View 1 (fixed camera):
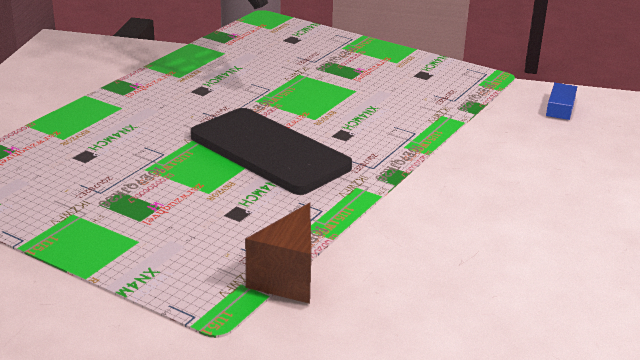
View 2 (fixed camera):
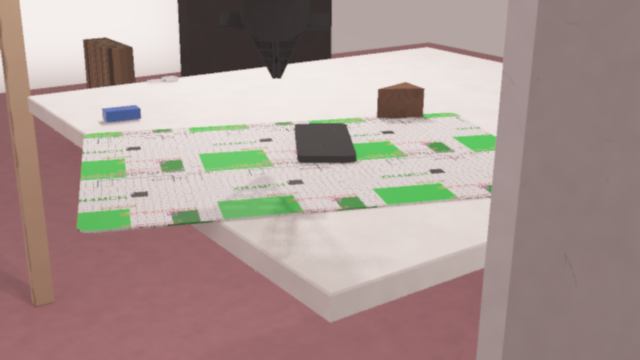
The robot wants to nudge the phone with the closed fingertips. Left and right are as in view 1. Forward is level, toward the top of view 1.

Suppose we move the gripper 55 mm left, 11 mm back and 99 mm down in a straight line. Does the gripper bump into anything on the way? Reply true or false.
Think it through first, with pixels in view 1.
Path of the gripper's tip: [261, 6] to [207, 100]
Height above the table: 109 mm to 11 mm
Nothing is in the way.
Answer: false
